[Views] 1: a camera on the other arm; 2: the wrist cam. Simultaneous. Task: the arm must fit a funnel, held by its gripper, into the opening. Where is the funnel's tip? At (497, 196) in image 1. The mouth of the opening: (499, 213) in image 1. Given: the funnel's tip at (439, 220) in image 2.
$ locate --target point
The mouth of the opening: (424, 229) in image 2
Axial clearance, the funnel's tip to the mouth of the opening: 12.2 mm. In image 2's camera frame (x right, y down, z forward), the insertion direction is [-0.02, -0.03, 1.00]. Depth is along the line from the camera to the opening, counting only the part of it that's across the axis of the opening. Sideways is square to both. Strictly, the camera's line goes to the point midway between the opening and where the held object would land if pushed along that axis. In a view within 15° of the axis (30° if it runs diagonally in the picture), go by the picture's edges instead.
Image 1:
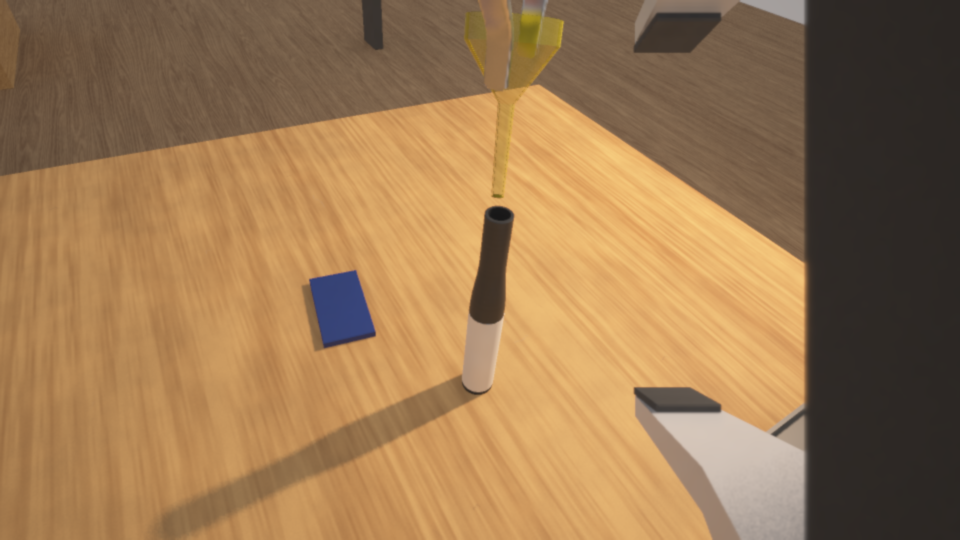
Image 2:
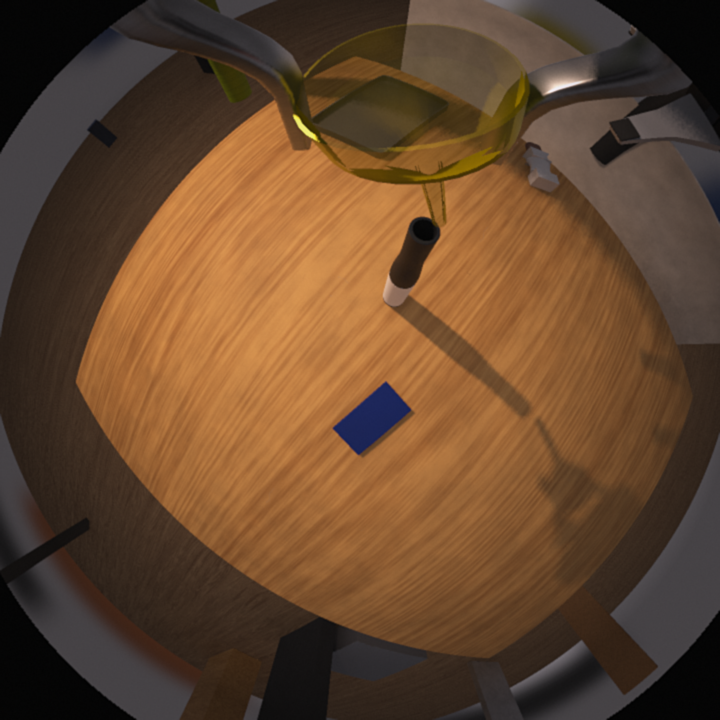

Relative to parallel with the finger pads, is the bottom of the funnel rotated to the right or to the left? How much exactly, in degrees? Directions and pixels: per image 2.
Right, 18°

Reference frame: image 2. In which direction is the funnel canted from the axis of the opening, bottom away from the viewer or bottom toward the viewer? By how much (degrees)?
Away, 14°

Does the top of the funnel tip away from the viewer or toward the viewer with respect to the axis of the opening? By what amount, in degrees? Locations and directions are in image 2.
Toward, 14°

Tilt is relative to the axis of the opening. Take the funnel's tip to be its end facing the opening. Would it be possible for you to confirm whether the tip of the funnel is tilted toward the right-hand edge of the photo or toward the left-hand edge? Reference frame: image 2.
It is tilted toward the right-hand edge.

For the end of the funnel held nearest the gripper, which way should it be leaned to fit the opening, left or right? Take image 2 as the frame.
right
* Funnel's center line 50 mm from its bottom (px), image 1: (507, 86)
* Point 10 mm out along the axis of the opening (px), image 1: (501, 197)
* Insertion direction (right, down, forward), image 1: [-0.08, 0.74, 0.67]
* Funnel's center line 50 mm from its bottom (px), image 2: (425, 151)
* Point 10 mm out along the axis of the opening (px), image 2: (429, 219)
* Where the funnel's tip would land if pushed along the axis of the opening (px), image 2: (432, 232)
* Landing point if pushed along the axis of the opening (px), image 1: (494, 217)
